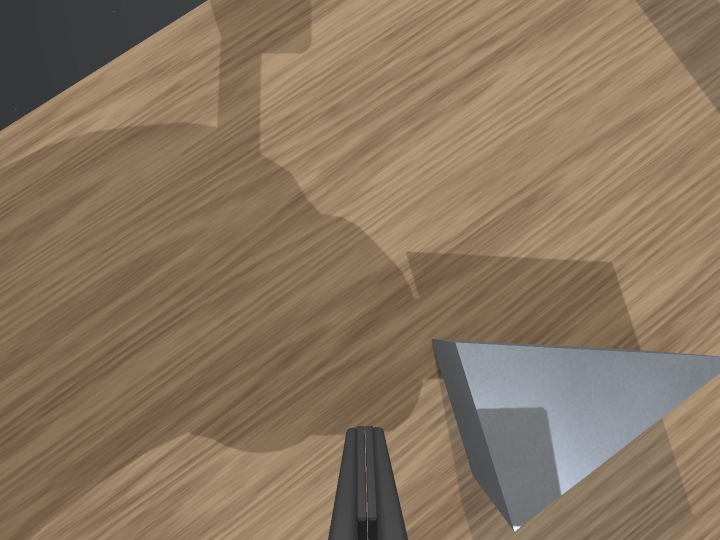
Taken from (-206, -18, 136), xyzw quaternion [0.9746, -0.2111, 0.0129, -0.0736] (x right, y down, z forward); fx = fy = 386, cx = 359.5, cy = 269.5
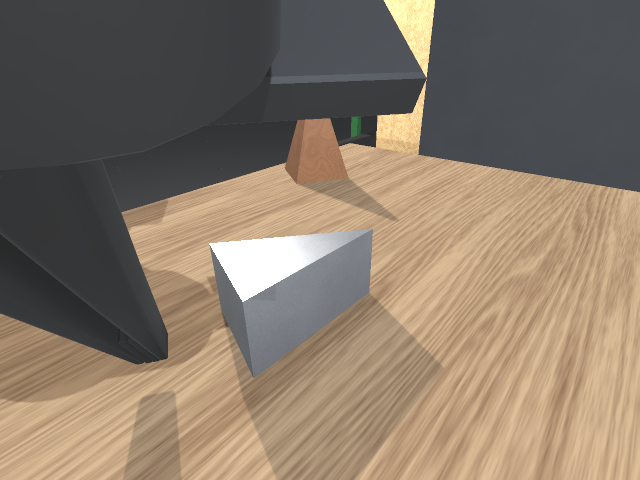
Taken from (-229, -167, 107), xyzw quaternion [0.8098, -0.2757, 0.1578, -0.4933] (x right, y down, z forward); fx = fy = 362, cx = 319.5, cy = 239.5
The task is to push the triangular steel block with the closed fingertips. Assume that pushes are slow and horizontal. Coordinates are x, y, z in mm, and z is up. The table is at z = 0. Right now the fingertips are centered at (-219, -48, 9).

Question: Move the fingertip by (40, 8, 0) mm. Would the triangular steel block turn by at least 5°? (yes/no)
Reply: yes
